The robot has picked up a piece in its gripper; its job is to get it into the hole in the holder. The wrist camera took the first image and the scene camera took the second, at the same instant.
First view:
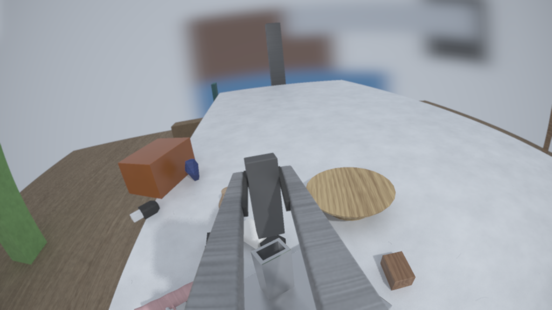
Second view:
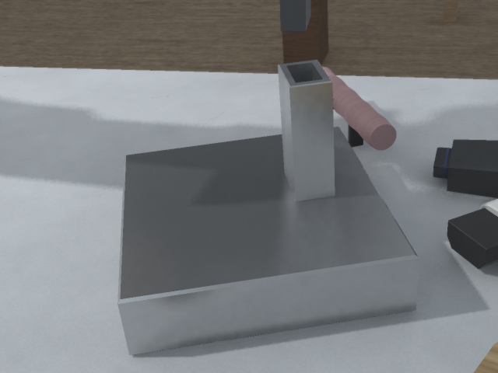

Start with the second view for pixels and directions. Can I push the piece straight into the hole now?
Not yet. Tilt the piece's back end 2 deg left, pivoting on its bottom. Roll it 18 deg counterclockwise, as seen from its back end. Shift the piece 1.8 mm right and 1.0 mm to the far side. Then guide it straight in.

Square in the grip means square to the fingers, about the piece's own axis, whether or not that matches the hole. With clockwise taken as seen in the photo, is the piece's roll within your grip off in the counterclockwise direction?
Yes

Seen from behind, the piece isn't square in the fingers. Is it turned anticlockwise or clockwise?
anticlockwise

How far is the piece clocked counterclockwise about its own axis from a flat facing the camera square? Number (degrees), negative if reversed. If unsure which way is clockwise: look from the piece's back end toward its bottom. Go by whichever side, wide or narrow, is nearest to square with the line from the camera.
-7
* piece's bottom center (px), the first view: (270, 232)
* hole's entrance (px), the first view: (270, 250)
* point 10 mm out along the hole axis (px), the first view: (268, 238)
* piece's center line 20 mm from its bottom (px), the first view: (266, 202)
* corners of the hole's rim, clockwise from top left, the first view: (255, 251), (277, 240), (285, 248), (263, 260)
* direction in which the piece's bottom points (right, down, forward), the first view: [0.09, 0.93, 0.36]
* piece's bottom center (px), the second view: (296, 24)
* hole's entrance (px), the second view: (304, 72)
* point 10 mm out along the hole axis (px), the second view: (302, 41)
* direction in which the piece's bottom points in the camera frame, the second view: [0.05, 0.85, 0.52]
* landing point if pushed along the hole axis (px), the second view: (298, 73)
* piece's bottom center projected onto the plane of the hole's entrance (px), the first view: (273, 251)
